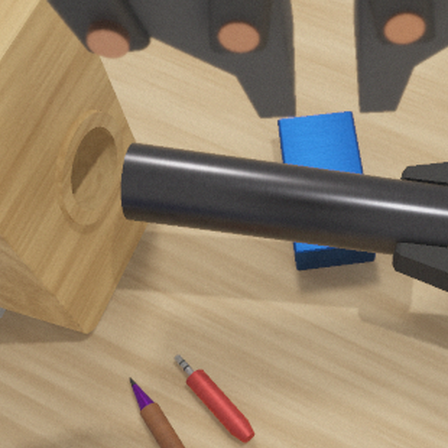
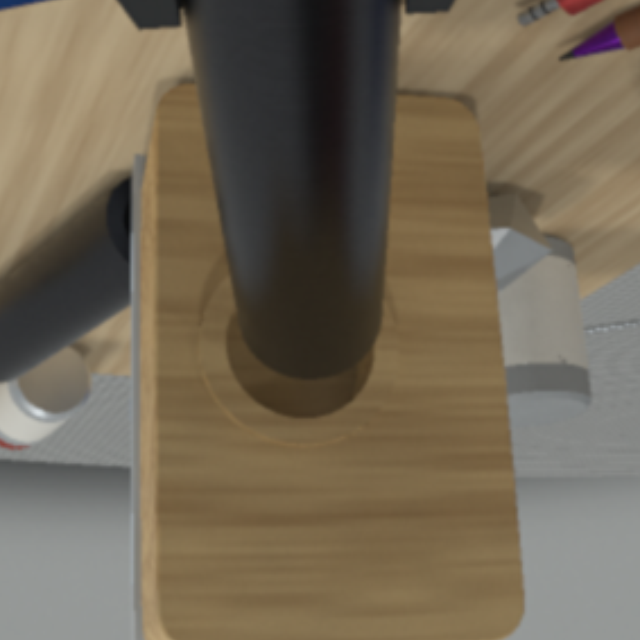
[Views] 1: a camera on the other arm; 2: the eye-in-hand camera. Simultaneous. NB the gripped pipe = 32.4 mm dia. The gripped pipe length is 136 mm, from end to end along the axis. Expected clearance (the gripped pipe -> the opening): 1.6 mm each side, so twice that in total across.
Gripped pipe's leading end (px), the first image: [131, 181]
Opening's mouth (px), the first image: [95, 169]
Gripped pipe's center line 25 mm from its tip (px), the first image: [190, 189]
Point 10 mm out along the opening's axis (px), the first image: [116, 175]
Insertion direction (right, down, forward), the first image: [-0.95, -0.28, 0.13]
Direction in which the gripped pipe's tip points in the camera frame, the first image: [-0.99, -0.13, -0.05]
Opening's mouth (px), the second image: [300, 345]
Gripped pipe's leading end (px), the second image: [310, 312]
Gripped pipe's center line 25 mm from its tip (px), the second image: [307, 262]
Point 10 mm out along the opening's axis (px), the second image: [309, 332]
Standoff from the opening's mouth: 15.6 mm
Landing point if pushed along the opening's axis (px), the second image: [297, 333]
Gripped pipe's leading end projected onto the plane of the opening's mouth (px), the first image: [98, 172]
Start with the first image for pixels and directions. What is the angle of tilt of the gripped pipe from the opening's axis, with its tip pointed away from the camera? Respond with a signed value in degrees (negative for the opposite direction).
-12
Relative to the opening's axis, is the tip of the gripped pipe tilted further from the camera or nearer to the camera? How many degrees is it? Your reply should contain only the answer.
Nearer, 12 degrees
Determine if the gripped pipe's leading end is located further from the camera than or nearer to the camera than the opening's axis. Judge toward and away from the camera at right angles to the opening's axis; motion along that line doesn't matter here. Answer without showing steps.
Further
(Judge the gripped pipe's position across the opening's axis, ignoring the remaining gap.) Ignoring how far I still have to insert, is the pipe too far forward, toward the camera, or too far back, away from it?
It's too far back.
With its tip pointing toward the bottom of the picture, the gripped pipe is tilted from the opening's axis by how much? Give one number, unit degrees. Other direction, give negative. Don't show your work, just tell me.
+8
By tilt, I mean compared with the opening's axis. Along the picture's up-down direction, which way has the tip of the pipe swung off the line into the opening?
Downward
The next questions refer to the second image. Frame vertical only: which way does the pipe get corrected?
Toward the bottom
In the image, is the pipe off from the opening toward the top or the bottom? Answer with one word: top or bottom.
top
